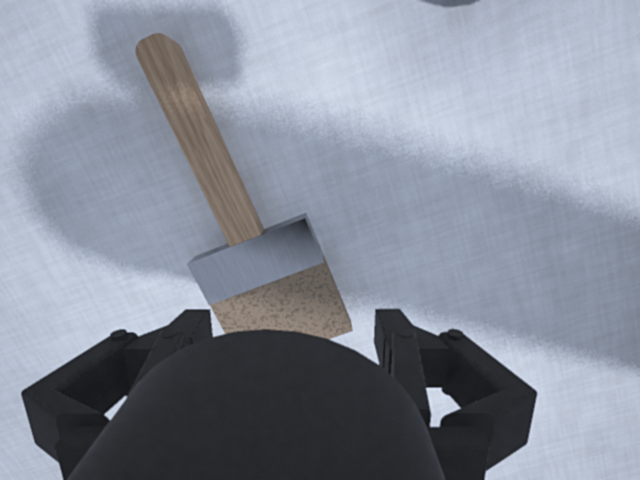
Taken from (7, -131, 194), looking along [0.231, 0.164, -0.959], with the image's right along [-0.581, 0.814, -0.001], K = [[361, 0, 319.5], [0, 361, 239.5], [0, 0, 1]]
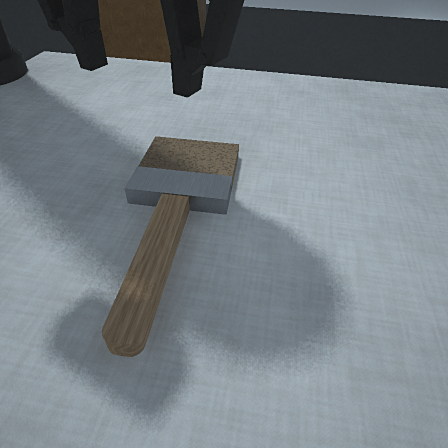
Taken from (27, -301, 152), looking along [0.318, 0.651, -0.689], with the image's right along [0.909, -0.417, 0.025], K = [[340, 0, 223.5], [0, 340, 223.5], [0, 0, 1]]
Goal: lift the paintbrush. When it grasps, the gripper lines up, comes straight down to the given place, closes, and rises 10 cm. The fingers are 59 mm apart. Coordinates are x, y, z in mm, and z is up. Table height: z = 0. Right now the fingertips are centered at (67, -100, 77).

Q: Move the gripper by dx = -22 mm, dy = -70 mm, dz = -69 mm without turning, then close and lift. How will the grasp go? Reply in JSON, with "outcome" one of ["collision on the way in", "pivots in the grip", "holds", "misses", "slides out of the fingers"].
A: {"outcome": "holds"}

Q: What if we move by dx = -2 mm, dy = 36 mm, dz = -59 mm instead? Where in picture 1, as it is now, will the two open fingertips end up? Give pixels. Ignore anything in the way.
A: (304, 301) and (414, 301)

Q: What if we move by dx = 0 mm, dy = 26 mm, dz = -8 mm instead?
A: (274, 350) and (423, 350)
